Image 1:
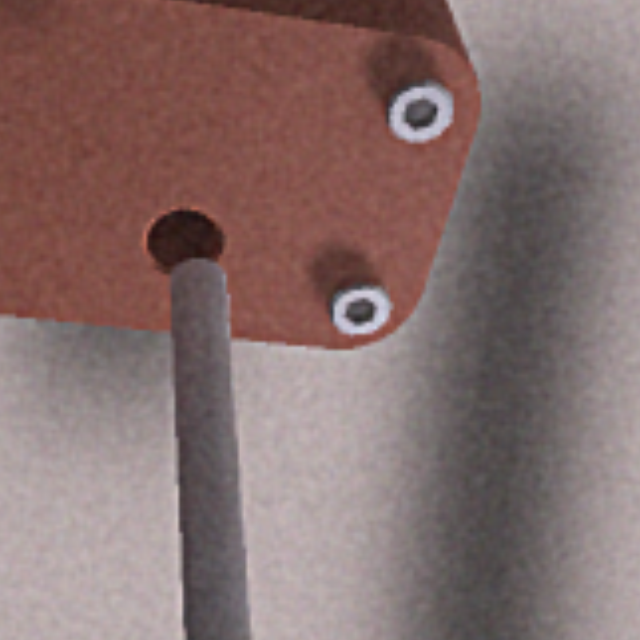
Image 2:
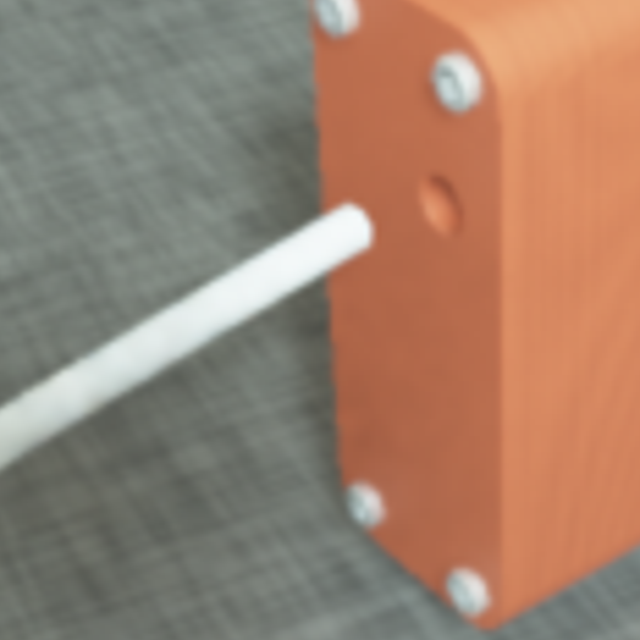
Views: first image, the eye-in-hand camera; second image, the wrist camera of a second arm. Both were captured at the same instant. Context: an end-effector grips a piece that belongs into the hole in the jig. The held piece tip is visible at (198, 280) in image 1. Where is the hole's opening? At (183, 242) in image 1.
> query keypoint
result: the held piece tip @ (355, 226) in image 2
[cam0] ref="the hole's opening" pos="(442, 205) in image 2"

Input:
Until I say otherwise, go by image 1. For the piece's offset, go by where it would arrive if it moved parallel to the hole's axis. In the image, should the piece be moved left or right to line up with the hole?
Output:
Left
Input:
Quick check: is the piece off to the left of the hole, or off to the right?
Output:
It's off to the right.
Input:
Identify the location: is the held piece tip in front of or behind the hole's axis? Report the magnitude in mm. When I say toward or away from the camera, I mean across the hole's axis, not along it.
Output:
In front, 2.4 mm
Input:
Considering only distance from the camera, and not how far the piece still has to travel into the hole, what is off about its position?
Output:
It is too close to the camera
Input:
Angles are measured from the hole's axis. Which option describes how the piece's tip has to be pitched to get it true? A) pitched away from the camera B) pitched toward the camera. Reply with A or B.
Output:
A
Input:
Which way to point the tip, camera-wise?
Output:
Away from the camera.
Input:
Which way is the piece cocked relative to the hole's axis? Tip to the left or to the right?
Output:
Right
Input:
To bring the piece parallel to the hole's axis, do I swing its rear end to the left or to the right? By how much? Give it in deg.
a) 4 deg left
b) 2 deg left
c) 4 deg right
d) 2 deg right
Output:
c
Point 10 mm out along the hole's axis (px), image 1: (193, 316)
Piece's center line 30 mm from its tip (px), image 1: (214, 576)
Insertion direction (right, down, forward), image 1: [-0.14, -0.72, 0.68]
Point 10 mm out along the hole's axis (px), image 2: (360, 242)
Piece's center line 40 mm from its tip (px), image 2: (26, 422)
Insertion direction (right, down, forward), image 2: [0.79, -0.43, 0.44]
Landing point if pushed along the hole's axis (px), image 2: (426, 194)
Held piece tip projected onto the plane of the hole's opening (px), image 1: (188, 216)
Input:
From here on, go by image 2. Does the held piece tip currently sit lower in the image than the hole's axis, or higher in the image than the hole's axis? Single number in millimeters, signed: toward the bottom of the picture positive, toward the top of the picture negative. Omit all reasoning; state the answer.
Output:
-1.6
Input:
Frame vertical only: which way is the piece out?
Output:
Toward the top
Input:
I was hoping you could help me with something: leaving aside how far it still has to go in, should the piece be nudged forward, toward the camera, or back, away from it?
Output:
forward
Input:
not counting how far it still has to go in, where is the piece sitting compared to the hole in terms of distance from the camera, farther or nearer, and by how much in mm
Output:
farther, 2.0 mm
